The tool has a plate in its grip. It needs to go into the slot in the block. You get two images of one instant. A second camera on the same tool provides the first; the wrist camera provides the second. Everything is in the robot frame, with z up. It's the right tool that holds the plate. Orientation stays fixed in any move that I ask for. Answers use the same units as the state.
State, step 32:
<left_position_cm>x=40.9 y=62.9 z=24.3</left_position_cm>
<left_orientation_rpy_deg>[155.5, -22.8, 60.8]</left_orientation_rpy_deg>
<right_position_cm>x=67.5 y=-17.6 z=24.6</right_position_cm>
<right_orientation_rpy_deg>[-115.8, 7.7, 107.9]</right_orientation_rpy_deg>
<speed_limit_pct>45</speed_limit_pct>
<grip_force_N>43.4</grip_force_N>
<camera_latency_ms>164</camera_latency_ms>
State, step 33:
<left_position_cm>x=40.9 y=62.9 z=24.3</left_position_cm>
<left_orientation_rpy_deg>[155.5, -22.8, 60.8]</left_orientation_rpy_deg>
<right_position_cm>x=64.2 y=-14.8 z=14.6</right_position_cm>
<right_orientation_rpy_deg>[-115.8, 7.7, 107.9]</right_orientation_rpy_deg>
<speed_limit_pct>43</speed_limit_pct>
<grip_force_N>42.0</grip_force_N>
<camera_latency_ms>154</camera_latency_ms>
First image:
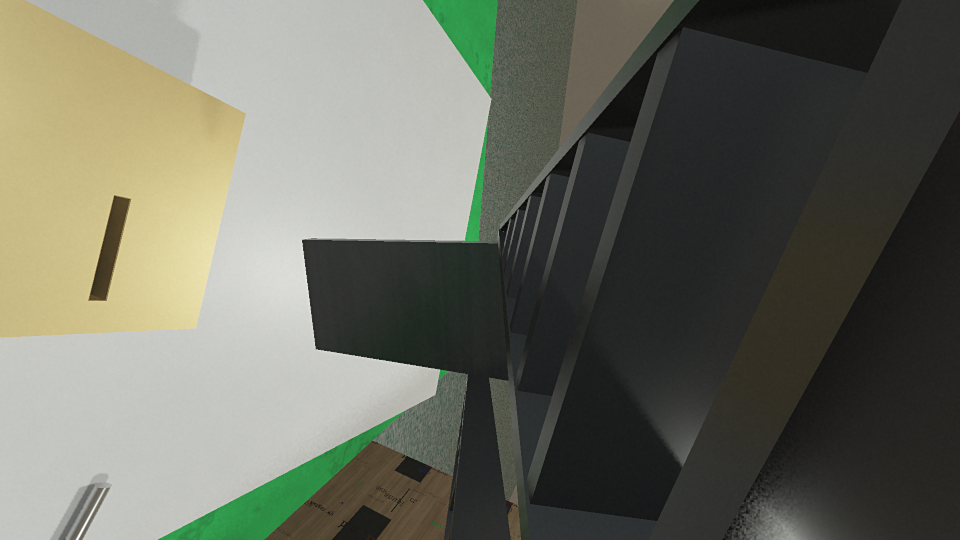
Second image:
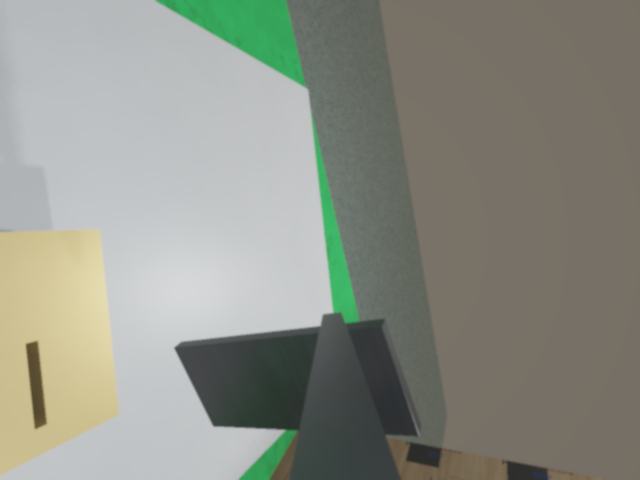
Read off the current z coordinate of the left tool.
24.3

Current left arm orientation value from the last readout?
[155.5, -22.8, 60.8]

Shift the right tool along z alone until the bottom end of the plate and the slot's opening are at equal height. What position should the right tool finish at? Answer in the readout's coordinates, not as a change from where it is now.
x=64.2 y=-14.8 z=6.9

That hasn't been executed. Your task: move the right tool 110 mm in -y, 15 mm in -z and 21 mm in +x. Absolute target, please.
x=66.3 y=-25.8 z=13.1
